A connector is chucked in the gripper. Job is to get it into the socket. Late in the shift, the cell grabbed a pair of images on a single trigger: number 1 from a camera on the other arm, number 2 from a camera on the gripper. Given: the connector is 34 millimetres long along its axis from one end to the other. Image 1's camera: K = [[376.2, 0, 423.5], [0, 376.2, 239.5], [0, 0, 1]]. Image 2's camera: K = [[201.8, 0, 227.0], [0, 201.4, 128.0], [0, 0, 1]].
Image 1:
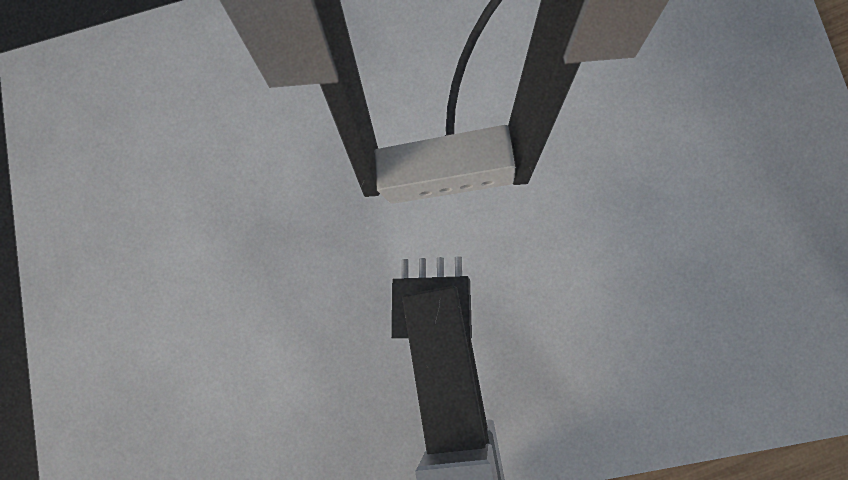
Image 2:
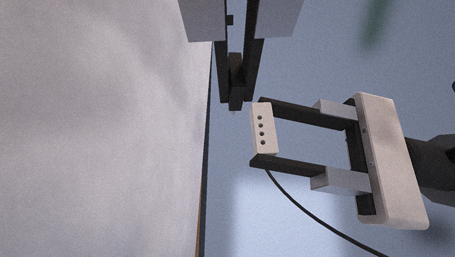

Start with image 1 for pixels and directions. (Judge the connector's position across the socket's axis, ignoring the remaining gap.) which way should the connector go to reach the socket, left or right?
right
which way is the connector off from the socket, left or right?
left
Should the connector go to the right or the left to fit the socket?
It should go to the right.
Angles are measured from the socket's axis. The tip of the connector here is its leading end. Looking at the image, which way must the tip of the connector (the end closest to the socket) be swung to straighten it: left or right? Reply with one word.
left
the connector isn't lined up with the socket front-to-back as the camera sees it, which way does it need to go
forward, toward the camera
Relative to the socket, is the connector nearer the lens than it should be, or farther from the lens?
Farther
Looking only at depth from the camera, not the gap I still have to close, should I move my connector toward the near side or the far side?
Toward the near side.
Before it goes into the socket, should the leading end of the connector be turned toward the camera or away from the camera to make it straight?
toward
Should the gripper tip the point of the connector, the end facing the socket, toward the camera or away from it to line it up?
Toward the camera
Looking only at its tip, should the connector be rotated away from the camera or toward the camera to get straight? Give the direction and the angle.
Toward the camera, 3°
